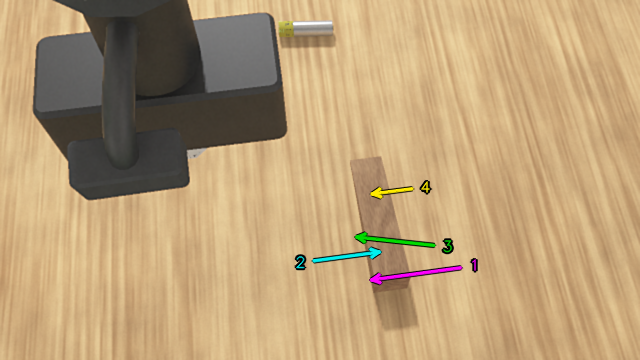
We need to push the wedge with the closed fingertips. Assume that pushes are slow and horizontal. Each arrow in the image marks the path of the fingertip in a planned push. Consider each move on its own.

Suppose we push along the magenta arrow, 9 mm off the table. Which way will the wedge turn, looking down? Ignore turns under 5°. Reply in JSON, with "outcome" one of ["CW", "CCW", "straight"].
{"outcome": "CW"}

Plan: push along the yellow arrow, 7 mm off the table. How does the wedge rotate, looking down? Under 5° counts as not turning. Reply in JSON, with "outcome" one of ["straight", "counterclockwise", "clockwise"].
{"outcome": "counterclockwise"}

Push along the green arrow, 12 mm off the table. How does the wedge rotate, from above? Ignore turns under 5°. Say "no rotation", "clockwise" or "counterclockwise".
clockwise
